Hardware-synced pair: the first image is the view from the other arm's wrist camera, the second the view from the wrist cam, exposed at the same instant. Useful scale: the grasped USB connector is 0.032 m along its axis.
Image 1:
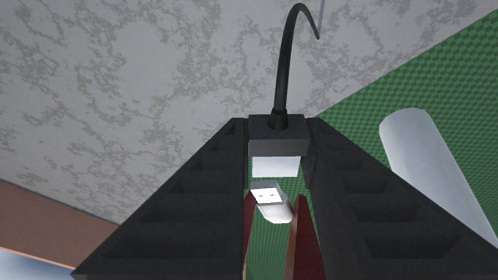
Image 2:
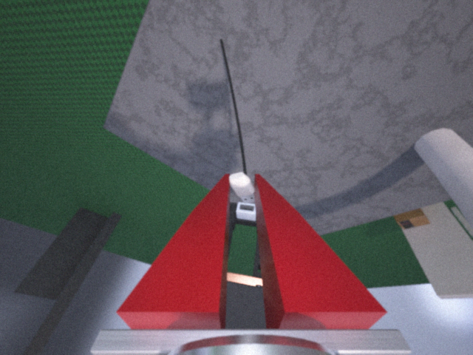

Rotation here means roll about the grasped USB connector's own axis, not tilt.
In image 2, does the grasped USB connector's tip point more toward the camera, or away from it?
Away
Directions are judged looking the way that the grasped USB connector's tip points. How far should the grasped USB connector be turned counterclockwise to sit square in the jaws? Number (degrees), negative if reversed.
4
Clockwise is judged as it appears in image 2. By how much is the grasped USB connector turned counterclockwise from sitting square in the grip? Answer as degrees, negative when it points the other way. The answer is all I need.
-4
